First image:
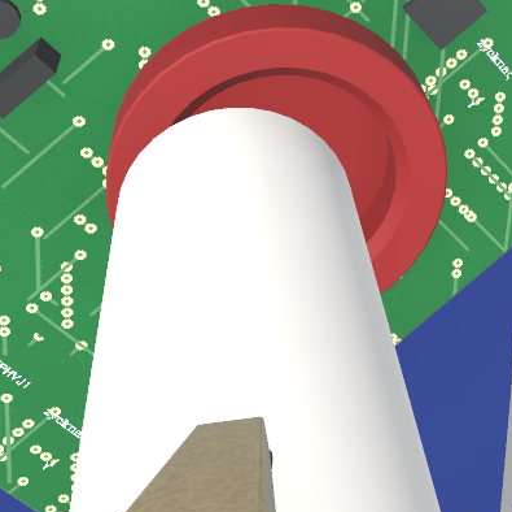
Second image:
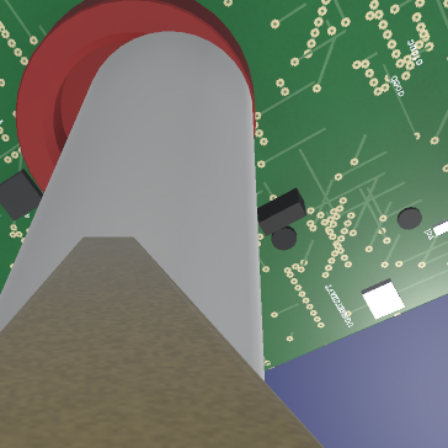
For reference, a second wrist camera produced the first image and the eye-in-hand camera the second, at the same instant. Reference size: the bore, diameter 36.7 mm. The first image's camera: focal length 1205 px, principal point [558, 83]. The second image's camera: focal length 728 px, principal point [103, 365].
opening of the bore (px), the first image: [283, 187]
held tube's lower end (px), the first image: [237, 215]
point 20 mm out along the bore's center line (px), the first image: [292, 247]
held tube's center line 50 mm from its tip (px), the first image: [248, 388]
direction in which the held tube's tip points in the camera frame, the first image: [-0.27, -0.32, 0.91]
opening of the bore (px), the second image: [132, 130]
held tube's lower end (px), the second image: [167, 119]
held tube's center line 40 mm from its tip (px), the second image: [151, 207]
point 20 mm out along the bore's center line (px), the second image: [122, 166]
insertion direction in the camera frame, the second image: [0.14, -0.61, 0.78]
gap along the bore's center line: 0.9 mm
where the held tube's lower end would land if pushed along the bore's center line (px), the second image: [168, 118]
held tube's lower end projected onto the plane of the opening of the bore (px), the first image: [237, 212]

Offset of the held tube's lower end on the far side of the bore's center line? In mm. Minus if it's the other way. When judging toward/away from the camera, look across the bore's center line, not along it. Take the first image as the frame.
+3.4

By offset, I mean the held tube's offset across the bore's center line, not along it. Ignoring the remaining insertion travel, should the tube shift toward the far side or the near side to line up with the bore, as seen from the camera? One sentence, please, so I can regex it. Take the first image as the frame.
It should shift toward the near side.

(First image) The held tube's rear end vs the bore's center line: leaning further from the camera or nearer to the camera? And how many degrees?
nearer, 2 deg

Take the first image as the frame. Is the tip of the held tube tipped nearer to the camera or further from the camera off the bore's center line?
further

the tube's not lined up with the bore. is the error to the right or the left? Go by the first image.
to the left

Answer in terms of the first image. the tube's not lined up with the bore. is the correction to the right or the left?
to the right

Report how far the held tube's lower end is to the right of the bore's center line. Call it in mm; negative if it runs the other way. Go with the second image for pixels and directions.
+6.8

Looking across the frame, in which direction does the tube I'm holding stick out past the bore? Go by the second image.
To the right.
